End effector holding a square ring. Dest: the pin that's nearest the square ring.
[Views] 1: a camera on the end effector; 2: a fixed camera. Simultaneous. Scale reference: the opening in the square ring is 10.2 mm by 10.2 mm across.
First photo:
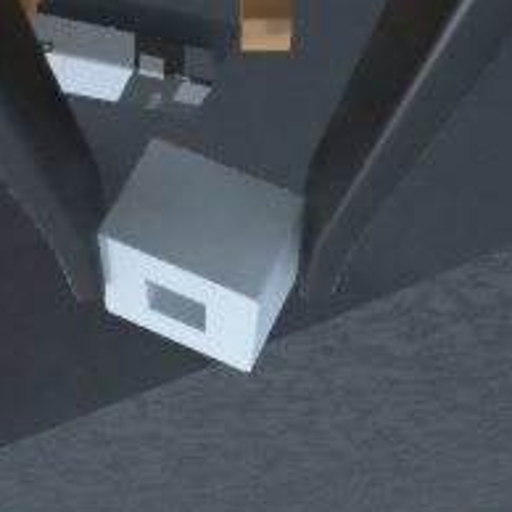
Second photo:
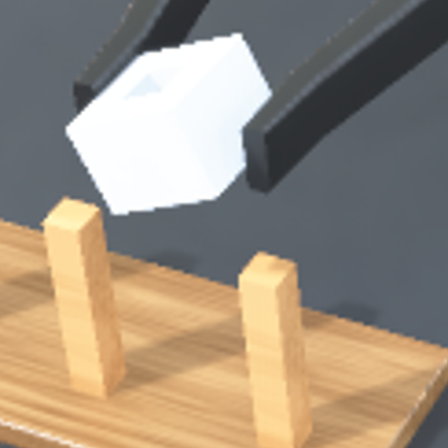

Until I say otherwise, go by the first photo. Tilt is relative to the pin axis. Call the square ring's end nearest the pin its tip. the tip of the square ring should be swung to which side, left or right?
left
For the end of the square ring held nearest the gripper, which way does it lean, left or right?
left
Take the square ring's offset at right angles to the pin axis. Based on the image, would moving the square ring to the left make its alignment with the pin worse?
Yes
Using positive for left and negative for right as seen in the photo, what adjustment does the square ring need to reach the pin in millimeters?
-7 mm
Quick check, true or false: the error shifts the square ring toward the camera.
False
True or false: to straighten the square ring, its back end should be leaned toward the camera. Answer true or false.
false
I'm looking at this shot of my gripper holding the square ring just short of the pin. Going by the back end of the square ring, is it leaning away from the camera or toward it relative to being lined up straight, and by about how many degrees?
Toward the camera, 3°
